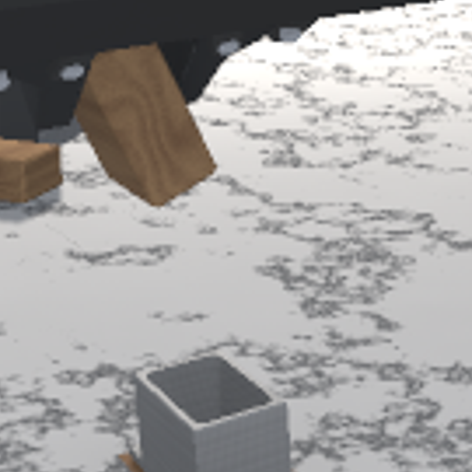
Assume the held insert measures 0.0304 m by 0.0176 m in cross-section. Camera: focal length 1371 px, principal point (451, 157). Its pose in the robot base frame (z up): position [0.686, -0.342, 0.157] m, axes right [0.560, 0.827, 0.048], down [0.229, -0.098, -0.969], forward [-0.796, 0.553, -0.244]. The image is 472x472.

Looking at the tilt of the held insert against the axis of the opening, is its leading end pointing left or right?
Right
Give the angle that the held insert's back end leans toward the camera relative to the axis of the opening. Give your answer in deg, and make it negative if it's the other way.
8
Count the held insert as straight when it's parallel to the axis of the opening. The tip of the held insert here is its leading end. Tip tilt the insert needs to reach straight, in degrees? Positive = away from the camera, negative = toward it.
-8°
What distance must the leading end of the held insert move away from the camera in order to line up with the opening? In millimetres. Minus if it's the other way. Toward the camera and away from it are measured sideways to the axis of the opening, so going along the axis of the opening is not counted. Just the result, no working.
-16
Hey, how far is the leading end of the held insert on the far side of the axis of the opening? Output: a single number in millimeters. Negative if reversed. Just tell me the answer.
16
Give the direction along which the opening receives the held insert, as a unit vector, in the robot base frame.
[0.00, 0.09, -1.00]
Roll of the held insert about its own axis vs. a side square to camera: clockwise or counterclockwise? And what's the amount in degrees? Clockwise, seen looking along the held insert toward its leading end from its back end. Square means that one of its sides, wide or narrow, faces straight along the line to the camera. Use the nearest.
Counterclockwise, 14 degrees
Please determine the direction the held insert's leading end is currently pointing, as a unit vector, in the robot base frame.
[0.00, 0.45, -0.90]
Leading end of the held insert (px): (163, 175)
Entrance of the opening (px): (207, 387)
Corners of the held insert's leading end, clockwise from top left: (113, 178), (166, 145), (215, 172), (159, 208)
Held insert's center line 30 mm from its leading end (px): (106, 66)
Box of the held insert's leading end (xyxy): [113, 145, 215, 208]
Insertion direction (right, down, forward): [0.03, 0.96, 0.29]
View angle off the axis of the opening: 64 degrees
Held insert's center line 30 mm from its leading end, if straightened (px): (151, 50)
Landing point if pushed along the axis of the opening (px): (180, 361)
